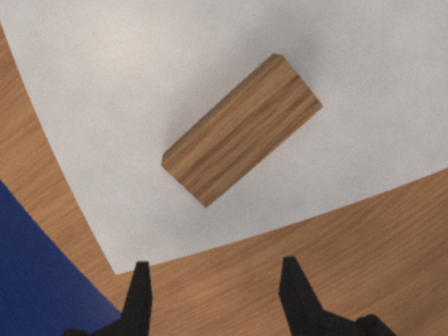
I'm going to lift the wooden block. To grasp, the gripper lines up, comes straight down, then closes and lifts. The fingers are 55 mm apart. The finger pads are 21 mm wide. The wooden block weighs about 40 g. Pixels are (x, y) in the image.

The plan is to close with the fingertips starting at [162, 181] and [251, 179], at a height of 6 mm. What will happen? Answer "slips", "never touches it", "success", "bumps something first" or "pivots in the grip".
slips
